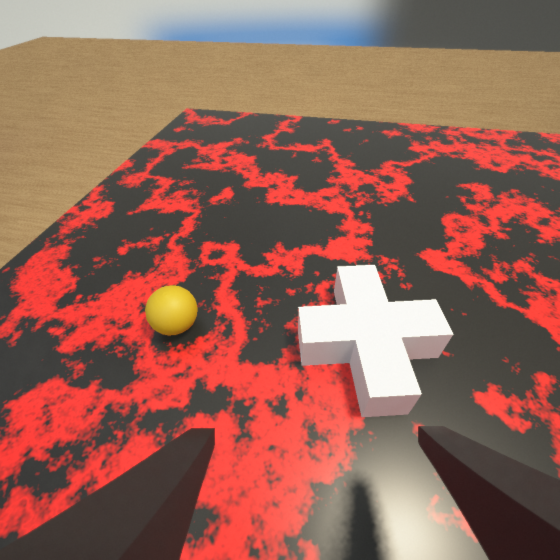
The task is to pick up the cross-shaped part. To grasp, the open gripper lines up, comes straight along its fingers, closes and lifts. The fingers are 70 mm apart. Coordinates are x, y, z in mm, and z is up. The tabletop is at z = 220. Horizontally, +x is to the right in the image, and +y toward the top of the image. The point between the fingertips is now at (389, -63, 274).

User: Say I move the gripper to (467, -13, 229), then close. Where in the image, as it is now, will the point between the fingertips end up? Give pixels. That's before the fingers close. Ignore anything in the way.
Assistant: (447, 366)

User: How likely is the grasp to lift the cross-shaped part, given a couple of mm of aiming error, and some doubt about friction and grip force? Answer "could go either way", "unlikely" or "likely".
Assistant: unlikely
